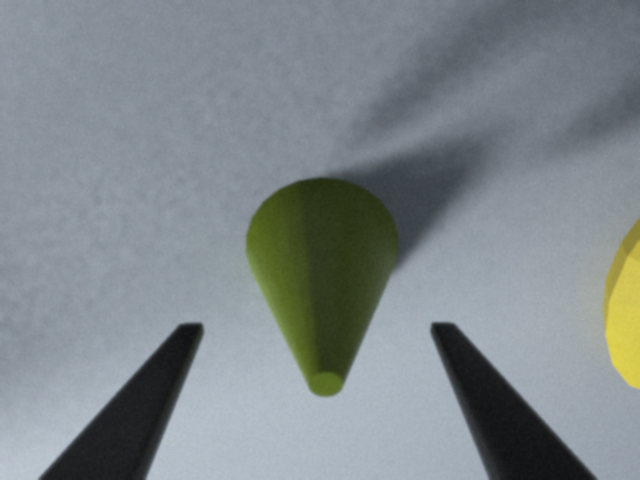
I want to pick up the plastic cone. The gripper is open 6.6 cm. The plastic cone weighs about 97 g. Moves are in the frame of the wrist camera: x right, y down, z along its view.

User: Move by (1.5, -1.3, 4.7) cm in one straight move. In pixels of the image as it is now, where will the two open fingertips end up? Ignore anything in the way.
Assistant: (276, 270) and (432, 270)

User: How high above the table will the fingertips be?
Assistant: 1.4 cm

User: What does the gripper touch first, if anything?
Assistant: The plastic cone

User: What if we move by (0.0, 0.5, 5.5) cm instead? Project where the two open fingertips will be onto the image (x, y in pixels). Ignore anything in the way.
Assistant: (244, 309) and (392, 309)

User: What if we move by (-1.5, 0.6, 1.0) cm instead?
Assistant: (166, 337) and (372, 337)

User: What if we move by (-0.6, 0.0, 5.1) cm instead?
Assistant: (228, 298) and (379, 298)
